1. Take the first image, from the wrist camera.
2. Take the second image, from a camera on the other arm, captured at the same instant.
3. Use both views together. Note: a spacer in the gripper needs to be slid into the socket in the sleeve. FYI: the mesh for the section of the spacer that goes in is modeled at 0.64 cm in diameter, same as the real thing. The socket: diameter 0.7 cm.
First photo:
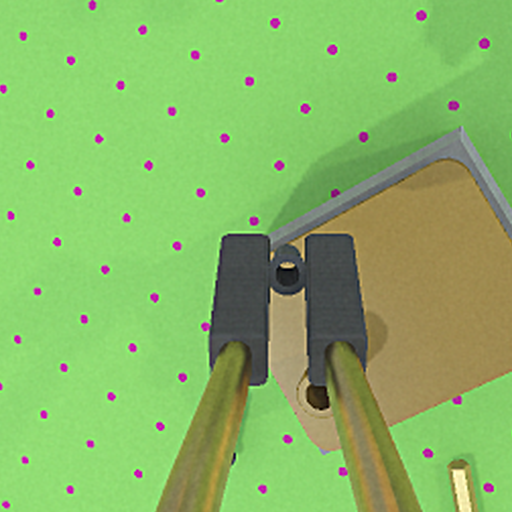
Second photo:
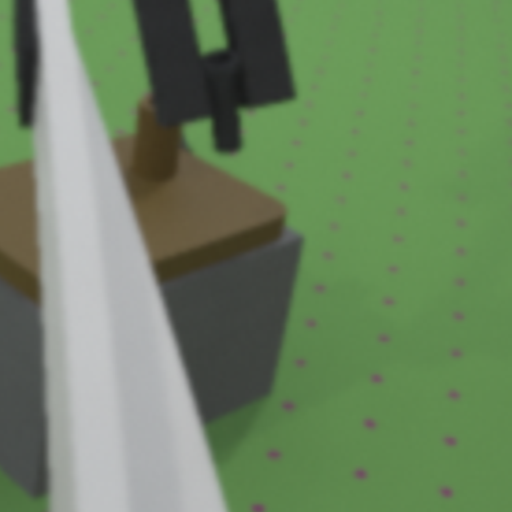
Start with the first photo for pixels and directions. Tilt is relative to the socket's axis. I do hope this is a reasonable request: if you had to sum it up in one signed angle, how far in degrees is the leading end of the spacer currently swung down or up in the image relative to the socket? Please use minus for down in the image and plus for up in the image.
-5°

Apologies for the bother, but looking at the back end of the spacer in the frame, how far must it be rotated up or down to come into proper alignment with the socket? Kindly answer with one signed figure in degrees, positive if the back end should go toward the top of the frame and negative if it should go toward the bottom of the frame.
-5°

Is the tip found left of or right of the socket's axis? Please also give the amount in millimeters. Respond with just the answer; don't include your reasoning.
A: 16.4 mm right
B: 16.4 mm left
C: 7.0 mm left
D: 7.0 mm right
C

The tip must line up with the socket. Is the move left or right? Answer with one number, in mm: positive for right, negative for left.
7.0

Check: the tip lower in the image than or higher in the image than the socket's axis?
higher

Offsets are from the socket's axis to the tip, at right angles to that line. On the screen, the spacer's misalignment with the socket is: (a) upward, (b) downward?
(a) upward

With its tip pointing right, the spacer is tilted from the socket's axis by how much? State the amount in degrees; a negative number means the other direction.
-14

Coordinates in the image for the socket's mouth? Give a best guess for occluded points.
(319, 395)

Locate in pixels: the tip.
(287, 257)

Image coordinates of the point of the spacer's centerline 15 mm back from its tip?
(287, 269)

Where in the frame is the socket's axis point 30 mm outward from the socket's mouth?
(290, 459)

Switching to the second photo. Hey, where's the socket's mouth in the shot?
(162, 102)

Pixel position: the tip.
(228, 146)

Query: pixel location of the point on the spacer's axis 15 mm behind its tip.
(222, 84)

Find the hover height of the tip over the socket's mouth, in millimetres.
4.2

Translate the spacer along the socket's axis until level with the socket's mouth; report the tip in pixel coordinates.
(225, 164)

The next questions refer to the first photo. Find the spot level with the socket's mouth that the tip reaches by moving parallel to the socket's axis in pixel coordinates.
(291, 253)

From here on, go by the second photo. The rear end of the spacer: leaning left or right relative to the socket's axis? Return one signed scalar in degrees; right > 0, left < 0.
-12

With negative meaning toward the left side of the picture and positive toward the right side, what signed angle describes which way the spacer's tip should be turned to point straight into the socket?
-12°

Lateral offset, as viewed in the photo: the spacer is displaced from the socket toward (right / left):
Right

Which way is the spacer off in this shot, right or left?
It's off to the right.
